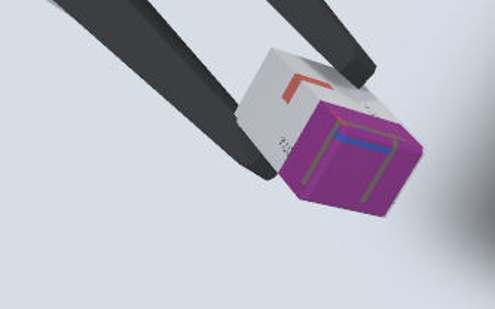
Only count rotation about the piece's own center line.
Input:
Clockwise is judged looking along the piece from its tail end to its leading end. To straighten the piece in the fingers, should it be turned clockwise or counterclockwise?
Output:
counterclockwise
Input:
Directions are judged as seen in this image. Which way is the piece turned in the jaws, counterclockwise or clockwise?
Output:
counterclockwise
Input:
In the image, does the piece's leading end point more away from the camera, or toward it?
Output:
toward
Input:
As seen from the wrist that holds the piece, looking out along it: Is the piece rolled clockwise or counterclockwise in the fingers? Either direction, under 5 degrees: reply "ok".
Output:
clockwise
